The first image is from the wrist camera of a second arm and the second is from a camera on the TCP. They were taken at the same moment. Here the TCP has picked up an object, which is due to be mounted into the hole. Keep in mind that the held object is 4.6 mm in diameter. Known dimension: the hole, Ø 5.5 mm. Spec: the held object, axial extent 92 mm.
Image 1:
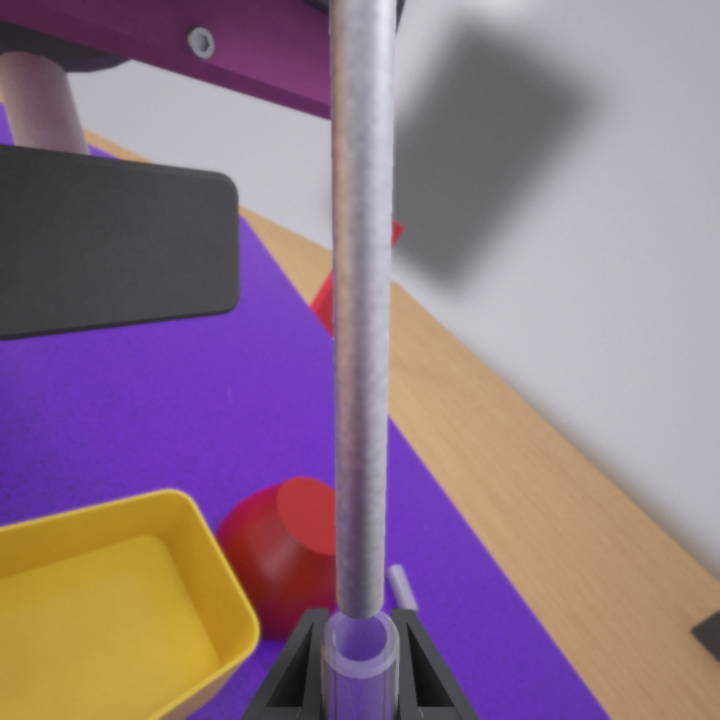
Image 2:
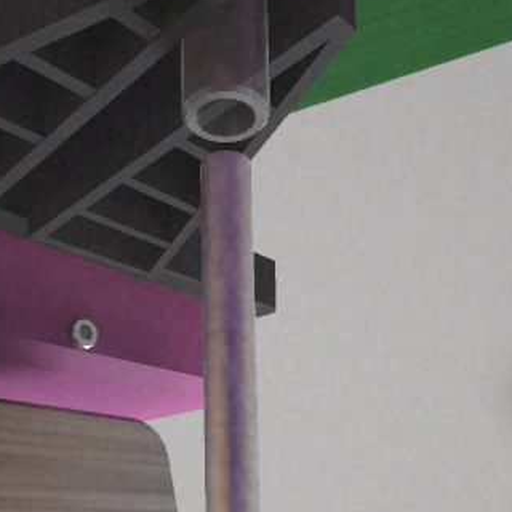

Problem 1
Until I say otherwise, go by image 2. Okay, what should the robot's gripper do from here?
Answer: It's lined up and straight, so guide it straight in.
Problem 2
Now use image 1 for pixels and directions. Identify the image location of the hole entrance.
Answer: [359, 635]
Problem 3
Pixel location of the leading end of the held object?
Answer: [359, 599]
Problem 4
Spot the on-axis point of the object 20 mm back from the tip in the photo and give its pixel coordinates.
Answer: [360, 408]
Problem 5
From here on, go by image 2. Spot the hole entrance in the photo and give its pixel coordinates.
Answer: [225, 118]
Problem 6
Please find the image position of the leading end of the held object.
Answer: [225, 165]
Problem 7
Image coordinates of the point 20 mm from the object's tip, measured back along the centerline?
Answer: [230, 381]
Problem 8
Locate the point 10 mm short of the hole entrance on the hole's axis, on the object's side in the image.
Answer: [227, 221]
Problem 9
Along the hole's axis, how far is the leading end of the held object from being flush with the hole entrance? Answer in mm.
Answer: 4.6 mm
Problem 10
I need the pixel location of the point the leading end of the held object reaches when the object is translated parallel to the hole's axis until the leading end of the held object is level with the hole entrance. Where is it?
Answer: [224, 118]
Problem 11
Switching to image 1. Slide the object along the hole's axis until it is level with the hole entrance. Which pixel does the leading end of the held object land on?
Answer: [359, 636]
